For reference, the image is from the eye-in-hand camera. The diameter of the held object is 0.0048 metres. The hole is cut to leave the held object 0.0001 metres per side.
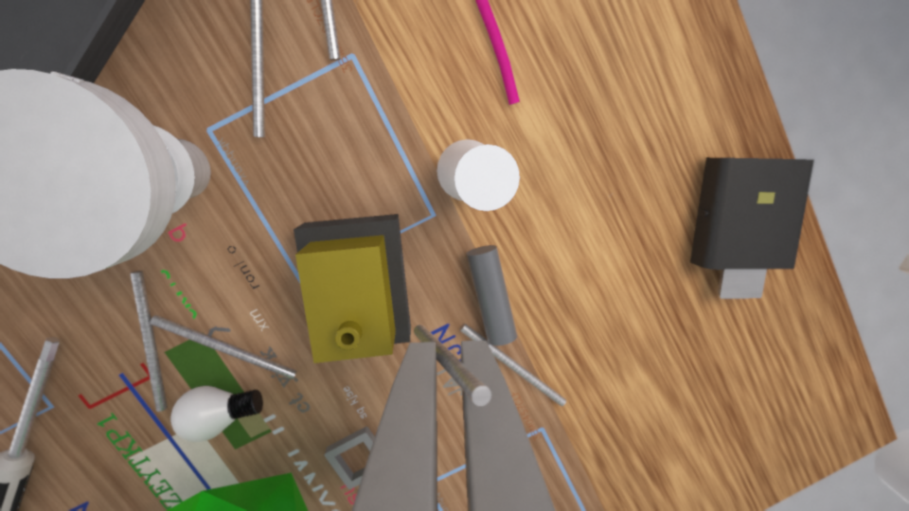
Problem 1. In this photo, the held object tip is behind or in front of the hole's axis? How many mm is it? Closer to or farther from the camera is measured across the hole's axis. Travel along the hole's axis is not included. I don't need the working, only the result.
In front, 8.5 mm
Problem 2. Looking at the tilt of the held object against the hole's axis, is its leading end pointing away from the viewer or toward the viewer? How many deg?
Away, 12°
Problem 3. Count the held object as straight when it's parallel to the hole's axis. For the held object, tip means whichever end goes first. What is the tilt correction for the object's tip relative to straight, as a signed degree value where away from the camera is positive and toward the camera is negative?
-12°
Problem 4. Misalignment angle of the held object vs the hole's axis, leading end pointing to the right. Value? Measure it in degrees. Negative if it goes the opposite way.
-9
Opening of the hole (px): x=347, y=339
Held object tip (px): x=419, y=330
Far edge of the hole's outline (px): x=346, y=345
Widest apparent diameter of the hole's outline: 13 px
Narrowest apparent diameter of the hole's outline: 12 px
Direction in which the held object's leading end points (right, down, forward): [-0.28, -0.05, 0.96]
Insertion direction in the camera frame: [-0.08, -0.23, 0.97]
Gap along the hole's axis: 1.0 mm
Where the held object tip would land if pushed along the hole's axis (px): x=419, y=329
